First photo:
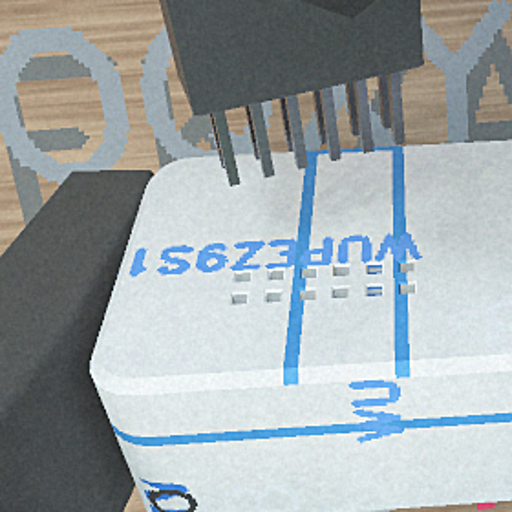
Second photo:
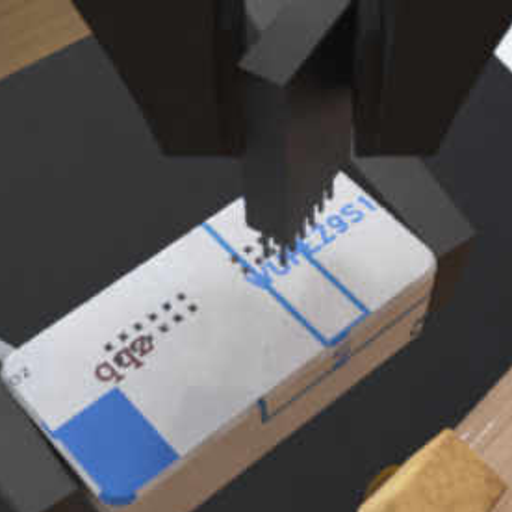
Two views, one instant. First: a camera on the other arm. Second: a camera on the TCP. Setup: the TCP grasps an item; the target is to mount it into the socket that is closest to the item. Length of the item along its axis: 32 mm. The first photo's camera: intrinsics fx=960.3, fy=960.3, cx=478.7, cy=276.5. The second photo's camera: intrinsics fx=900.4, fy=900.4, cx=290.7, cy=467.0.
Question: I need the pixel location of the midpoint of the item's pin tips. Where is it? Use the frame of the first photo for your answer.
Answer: (313, 153)
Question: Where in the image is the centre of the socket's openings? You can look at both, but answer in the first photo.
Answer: (324, 281)
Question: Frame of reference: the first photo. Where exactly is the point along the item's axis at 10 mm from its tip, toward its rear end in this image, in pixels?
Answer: (295, 30)
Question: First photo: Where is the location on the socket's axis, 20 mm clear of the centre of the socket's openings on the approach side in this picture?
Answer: (286, 43)
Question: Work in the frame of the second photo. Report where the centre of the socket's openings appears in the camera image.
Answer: (274, 241)
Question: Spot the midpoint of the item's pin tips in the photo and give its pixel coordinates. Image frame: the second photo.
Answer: (298, 226)
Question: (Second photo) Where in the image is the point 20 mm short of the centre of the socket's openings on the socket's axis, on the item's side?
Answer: (270, 140)
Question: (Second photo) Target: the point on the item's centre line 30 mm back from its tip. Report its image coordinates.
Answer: (299, 41)
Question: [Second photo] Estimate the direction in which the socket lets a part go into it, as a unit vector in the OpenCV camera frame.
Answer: [0.01, 0.40, 0.92]
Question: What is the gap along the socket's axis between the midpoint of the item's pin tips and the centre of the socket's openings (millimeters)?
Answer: 8.2 mm
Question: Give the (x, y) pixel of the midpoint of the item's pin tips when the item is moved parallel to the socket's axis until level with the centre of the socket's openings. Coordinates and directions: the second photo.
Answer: (298, 263)
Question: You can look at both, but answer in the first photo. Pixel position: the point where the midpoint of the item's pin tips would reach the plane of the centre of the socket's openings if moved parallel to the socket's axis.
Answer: (326, 238)
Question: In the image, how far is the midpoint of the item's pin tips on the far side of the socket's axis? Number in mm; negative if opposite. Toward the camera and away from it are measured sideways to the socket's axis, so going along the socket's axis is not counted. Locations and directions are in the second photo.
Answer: -4.1
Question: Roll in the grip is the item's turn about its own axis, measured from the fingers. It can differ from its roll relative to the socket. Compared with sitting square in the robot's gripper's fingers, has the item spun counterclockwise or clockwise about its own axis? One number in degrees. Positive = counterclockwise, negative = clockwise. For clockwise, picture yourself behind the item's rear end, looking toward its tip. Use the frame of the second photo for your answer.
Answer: -30
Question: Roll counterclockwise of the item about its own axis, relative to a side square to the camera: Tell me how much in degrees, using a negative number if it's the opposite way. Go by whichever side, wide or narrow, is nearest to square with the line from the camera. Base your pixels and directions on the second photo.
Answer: -30
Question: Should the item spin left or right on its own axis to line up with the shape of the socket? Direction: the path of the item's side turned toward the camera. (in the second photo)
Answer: left
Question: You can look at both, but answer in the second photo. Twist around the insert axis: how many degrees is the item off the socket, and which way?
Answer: 19°, counterclockwise
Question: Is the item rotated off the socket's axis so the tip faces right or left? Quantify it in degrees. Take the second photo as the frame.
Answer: 0°
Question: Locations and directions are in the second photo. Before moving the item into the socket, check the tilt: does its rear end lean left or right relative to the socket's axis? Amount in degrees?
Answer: 0°
